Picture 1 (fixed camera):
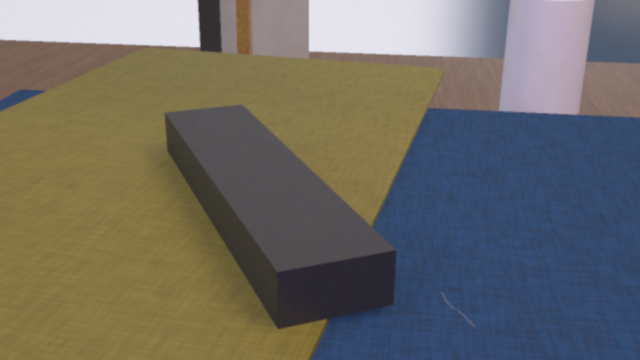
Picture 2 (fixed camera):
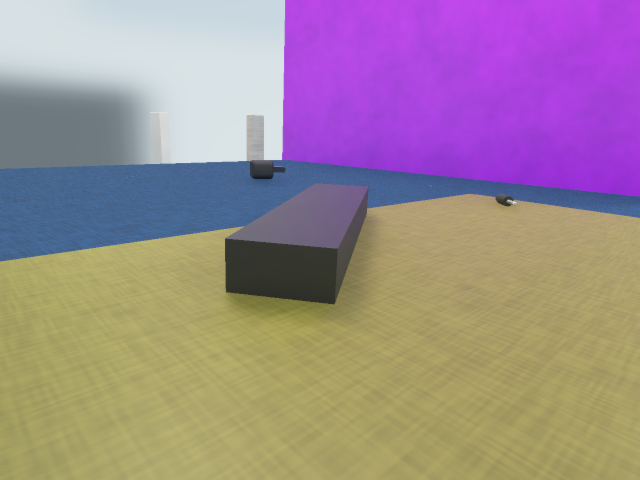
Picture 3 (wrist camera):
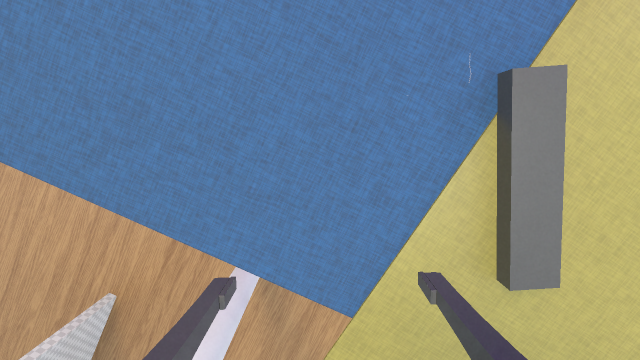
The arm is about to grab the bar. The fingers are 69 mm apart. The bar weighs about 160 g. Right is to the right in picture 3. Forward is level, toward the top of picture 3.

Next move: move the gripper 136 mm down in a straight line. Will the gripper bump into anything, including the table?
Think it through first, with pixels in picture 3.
Path of the gripper's tip: (326, 280) to (324, 203)
Height above the table: 168 mm to 32 mm
Nothing is in the way.
Answer: No
